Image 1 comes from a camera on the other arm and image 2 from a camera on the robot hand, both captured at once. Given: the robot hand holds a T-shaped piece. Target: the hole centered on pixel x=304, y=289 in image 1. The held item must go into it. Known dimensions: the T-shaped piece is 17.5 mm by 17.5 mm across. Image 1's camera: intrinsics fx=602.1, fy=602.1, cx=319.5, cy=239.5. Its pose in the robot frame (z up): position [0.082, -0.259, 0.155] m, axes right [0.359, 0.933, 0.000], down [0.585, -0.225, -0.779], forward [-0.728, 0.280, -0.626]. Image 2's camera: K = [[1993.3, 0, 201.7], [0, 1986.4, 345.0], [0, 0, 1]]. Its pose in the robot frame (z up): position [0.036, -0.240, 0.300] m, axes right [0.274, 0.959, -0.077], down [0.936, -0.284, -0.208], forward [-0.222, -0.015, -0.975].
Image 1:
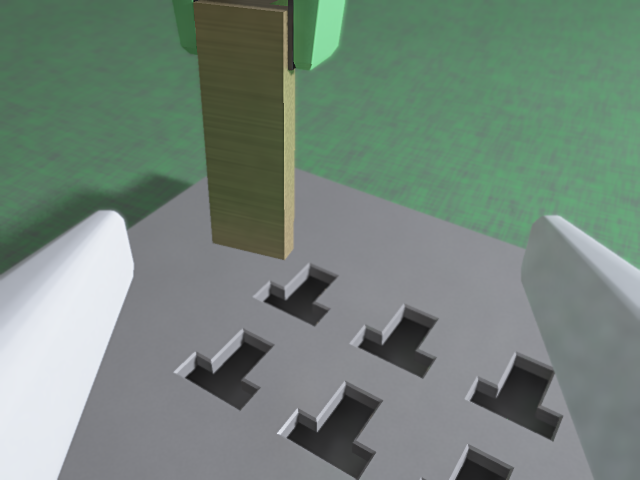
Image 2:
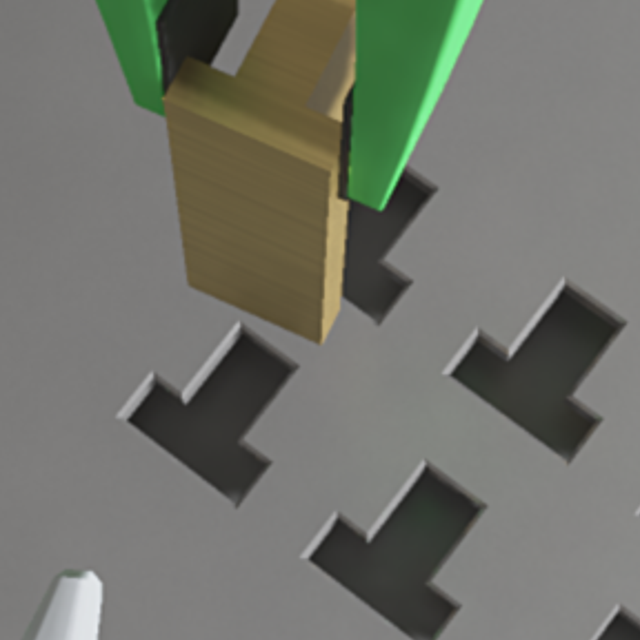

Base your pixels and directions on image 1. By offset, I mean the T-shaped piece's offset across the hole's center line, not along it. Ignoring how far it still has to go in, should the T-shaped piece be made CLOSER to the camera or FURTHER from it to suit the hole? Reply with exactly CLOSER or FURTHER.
FURTHER

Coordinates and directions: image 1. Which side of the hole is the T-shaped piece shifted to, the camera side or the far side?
The camera side, 11.9 mm.

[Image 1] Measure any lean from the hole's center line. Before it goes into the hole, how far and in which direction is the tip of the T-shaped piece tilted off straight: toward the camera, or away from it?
7° toward the camera

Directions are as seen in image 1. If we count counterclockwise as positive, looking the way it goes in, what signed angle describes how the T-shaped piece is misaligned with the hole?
12°

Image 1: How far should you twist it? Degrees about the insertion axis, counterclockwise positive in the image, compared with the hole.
-12

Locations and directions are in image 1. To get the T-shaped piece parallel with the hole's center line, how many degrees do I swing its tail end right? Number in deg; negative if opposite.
-2

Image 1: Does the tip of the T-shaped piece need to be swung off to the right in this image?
Yes.

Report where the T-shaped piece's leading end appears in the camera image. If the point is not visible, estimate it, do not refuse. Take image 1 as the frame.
[264, 232]

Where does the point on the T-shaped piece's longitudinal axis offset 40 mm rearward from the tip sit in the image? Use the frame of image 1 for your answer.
[260, 57]

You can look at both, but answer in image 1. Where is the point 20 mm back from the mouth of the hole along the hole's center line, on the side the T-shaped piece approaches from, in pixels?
[302, 232]

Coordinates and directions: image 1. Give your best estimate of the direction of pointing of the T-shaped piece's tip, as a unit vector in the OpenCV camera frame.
[-0.03, 0.85, 0.53]

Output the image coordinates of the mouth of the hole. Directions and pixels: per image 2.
[363, 224]

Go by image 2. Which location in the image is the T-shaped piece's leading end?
[286, 253]

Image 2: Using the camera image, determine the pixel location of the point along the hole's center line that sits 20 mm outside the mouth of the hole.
[363, 181]

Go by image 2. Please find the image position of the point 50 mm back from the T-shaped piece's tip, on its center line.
[286, 63]

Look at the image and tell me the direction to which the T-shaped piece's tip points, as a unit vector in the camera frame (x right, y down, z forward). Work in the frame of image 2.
[0.04, 0.32, 0.95]

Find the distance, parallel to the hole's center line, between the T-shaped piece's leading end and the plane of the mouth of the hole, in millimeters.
29.9 mm

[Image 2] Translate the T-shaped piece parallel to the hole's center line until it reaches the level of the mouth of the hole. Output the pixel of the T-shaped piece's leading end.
[294, 309]

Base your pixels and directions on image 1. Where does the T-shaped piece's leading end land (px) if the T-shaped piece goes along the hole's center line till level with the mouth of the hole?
[271, 322]

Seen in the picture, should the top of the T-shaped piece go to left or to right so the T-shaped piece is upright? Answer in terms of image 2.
left

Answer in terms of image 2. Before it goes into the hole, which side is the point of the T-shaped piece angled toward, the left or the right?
It's angled toward the left.

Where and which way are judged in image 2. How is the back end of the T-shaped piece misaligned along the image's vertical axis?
Tilted up

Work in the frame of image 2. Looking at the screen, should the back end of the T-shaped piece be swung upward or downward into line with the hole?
downward
